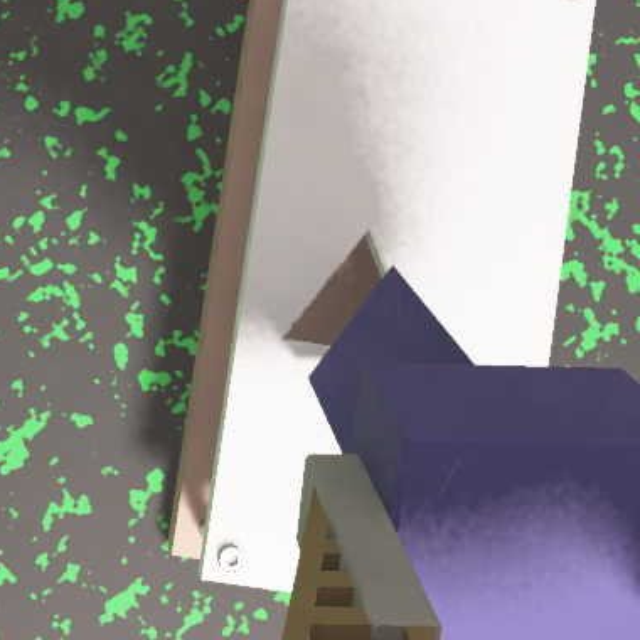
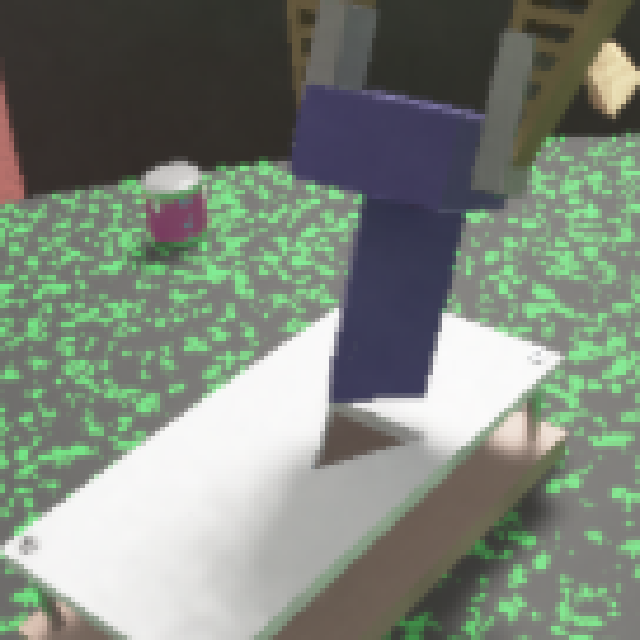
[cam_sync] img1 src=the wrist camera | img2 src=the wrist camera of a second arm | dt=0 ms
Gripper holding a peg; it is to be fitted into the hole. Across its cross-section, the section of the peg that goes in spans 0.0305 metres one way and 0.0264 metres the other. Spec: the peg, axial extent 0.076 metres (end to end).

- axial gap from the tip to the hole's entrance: 8.7 mm
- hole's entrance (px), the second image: [357, 432]
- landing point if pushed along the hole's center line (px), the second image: [362, 416]
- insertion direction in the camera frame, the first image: [-0.07, 0.05, 1.00]

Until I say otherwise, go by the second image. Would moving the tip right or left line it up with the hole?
left

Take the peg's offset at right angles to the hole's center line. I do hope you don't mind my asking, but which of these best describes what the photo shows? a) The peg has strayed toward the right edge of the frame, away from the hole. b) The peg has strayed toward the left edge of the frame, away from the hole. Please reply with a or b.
a
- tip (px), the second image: [360, 389]
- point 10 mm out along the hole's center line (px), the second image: [355, 401]

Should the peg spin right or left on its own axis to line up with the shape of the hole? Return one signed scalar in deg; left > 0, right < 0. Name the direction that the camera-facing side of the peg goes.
8
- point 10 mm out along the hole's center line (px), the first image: [373, 310]
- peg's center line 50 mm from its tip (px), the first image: [465, 467]
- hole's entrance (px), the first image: [358, 309]
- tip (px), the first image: [382, 341]
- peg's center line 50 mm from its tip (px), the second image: [397, 203]
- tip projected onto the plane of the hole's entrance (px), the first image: [369, 339]

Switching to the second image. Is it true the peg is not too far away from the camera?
No

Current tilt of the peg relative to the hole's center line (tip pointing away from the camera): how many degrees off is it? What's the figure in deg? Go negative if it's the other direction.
-17

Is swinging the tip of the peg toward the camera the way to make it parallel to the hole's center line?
no

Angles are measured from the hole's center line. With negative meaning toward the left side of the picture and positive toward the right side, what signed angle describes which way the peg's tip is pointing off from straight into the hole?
-14°

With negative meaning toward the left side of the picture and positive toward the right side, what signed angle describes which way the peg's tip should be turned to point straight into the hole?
+14°
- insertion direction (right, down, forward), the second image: [0.02, 0.72, 0.69]
